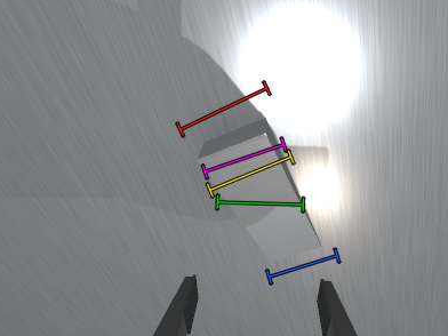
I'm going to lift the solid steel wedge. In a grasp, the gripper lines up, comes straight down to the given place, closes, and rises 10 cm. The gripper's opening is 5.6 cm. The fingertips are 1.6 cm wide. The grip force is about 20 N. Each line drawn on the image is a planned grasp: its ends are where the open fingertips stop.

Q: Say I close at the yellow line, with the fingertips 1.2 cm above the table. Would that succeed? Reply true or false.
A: true
